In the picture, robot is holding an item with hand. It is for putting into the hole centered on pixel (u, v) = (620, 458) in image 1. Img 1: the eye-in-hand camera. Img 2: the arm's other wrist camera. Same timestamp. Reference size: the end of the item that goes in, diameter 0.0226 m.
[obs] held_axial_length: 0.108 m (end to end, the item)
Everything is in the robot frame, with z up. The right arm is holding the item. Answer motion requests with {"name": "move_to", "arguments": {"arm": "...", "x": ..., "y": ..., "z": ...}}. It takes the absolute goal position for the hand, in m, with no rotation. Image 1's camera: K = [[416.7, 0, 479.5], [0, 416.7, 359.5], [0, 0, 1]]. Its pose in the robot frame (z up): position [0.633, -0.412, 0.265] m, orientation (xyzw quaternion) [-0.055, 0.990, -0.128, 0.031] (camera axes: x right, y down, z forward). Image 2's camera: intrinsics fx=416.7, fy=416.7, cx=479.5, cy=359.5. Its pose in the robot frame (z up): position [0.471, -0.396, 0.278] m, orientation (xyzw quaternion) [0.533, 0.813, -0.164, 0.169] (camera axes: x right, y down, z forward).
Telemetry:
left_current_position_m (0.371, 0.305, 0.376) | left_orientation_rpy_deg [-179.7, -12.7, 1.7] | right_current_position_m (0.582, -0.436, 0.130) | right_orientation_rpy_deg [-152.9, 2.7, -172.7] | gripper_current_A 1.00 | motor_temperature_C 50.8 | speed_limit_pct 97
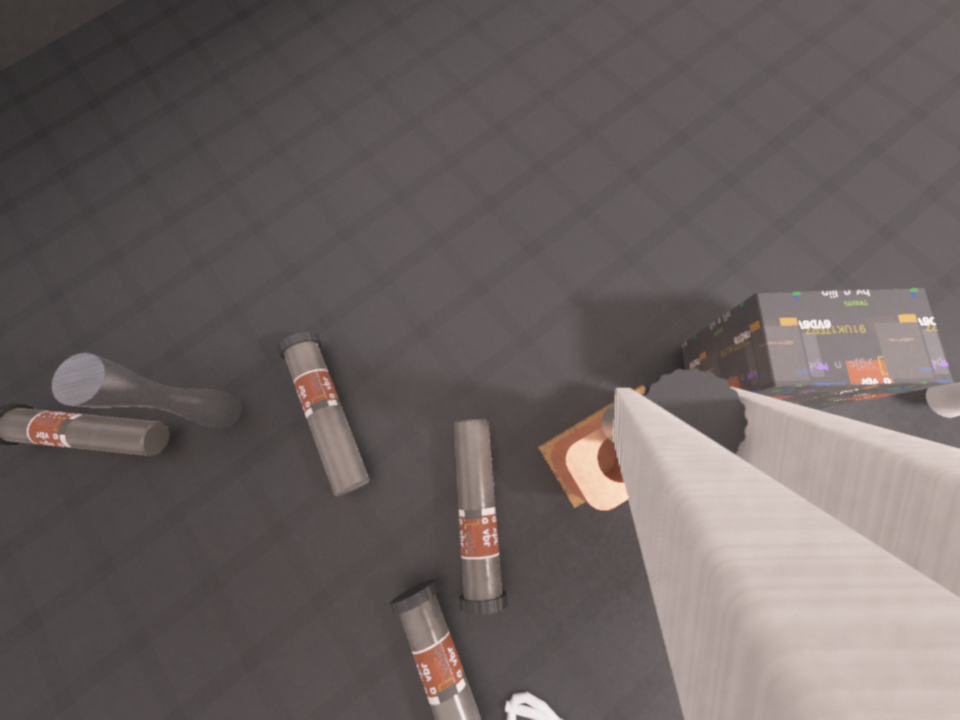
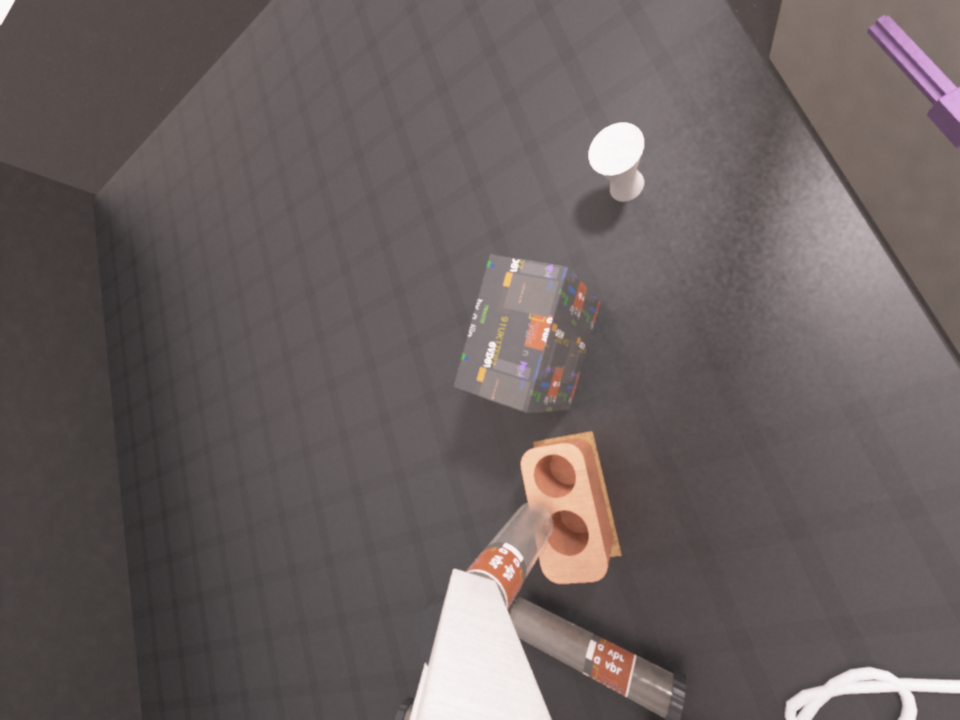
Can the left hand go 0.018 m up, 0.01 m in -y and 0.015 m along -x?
{"name": "move_to", "arguments": {"arm": "left", "x": 0.356, "y": 0.295, "z": 0.394}}

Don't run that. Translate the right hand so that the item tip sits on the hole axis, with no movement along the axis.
{"name": "move_to", "arguments": {"arm": "right", "x": 0.580, "y": -0.418, "z": 0.128}}
